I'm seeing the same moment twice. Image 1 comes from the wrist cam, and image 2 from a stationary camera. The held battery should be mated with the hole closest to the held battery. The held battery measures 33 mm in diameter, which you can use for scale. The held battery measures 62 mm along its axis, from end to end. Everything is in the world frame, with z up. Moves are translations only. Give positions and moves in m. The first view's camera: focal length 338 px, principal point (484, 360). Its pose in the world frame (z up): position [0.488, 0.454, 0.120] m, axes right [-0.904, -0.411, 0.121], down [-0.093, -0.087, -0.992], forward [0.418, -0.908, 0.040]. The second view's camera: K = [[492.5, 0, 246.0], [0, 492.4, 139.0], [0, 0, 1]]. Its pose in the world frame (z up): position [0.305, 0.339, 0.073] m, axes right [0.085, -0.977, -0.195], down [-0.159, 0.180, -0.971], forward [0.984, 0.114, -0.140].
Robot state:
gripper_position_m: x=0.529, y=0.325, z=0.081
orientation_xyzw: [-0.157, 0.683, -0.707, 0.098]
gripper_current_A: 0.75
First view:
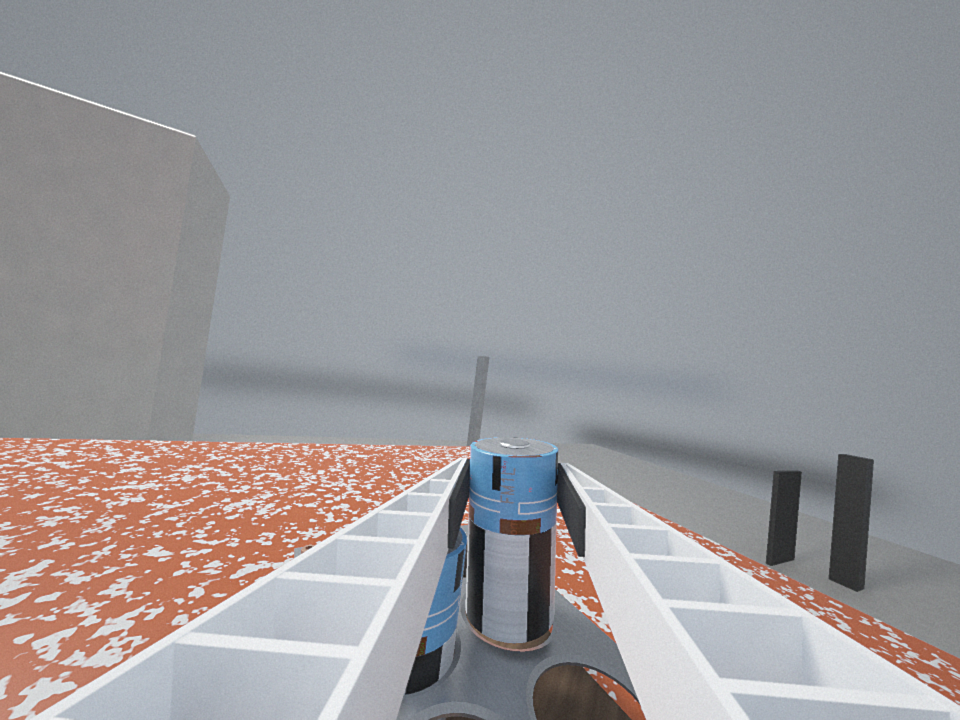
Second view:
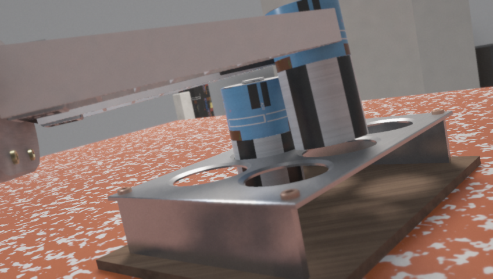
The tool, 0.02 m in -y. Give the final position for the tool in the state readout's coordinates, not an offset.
x=0.529, y=0.305, z=0.081

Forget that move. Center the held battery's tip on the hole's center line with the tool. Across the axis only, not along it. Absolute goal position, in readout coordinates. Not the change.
x=0.530, y=0.322, z=0.081
